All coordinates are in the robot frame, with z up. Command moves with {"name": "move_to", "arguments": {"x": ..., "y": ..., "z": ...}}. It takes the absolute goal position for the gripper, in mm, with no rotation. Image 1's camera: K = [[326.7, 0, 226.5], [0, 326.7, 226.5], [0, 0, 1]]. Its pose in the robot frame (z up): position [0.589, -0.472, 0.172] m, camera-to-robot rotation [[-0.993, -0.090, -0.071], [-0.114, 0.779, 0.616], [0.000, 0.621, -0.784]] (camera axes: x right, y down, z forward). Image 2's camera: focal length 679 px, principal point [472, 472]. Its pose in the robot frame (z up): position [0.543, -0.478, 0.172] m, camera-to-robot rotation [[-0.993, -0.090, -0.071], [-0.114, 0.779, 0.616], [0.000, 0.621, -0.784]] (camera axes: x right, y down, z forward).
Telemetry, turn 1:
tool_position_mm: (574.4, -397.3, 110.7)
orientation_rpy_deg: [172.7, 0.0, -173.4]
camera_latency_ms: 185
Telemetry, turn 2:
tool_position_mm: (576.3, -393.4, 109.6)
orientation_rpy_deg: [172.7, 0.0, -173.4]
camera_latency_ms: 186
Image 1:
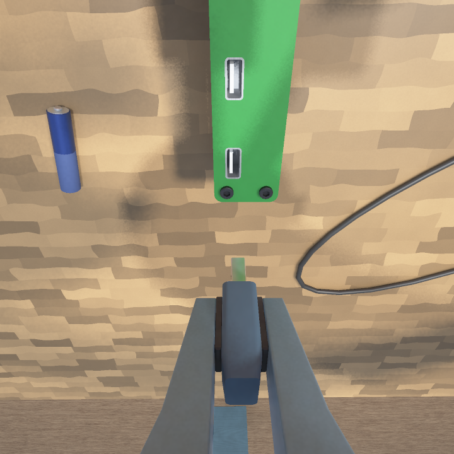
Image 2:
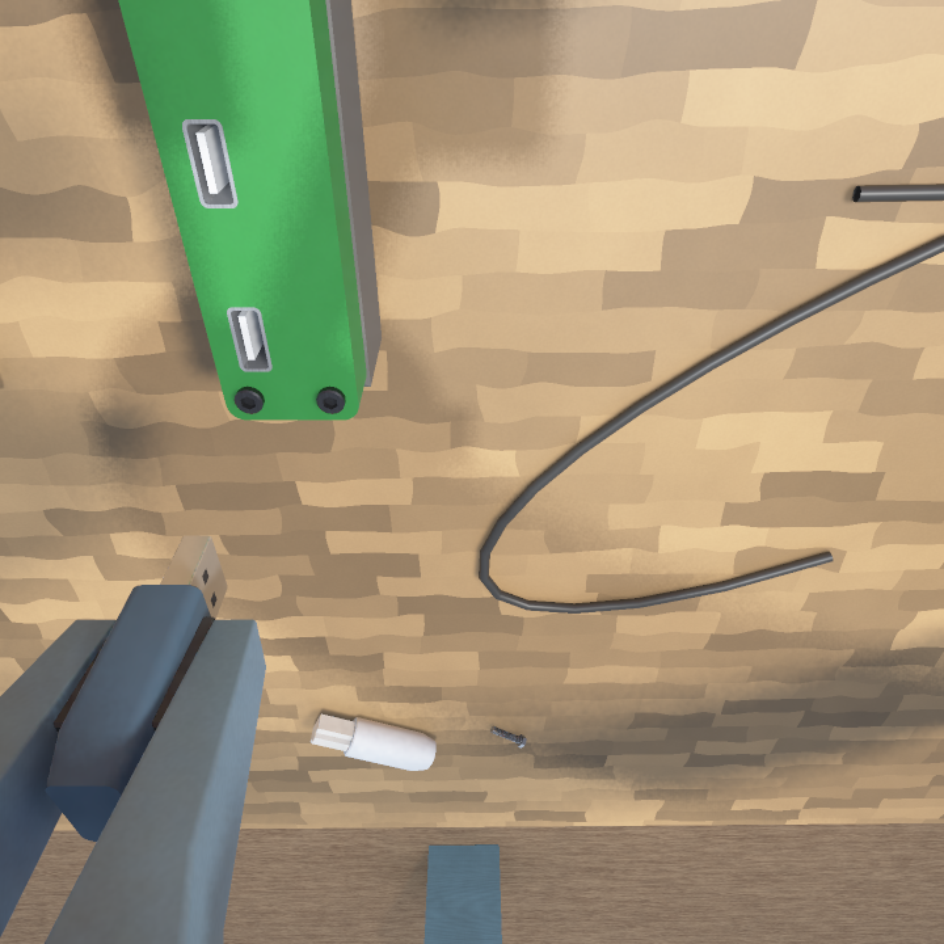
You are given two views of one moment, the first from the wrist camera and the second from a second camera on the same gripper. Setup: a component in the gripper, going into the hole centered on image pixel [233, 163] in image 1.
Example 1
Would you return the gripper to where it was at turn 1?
{"name": "move_to", "arguments": {"x": 574.4, "y": -397.3, "z": 110.7}}

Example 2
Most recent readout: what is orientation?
[172.7, 0.0, -173.4]

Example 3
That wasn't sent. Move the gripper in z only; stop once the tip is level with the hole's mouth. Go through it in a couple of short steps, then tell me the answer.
Now at (576.3, -393.4, 109.6)
Move by (0.0, 0.0, -44.5)
x: 576.3 + 0.0 = 576.3
y: -393.4 + 0.0 = -393.4
z: 109.6 - 44.5 = 65.1
Answer: {"name": "move_to", "arguments": {"x": 576.3, "y": -393.4, "z": 65.1}}
